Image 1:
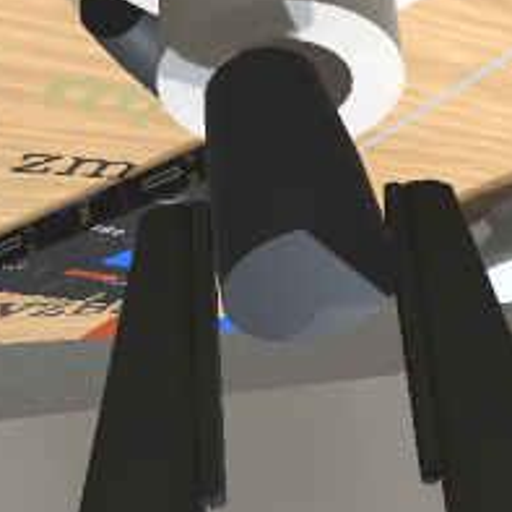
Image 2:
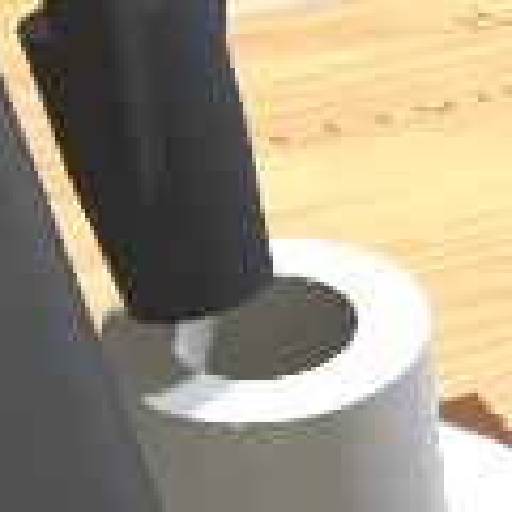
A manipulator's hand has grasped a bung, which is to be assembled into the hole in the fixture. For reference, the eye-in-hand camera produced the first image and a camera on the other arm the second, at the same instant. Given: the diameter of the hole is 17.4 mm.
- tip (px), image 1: (264, 96)
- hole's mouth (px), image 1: (282, 86)
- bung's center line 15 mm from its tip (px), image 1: (287, 188)
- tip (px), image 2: (200, 290)
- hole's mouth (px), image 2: (262, 326)
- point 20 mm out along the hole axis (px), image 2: (239, 138)
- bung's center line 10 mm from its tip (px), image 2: (170, 191)
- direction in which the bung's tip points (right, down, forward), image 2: [0.31, 0.92, 0.24]
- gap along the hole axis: 5 mm
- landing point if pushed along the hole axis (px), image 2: (206, 335)
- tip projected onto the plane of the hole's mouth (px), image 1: (262, 62)
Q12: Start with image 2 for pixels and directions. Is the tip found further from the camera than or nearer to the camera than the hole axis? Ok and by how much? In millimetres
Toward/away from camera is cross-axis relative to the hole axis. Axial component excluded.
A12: nearer, 1 mm
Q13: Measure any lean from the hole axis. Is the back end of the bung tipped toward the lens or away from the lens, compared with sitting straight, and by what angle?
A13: Away from the lens, 12°
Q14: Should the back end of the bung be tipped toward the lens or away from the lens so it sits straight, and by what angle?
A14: Toward the lens, 12°
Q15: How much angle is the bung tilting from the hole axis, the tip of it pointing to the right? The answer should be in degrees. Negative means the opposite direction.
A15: +9
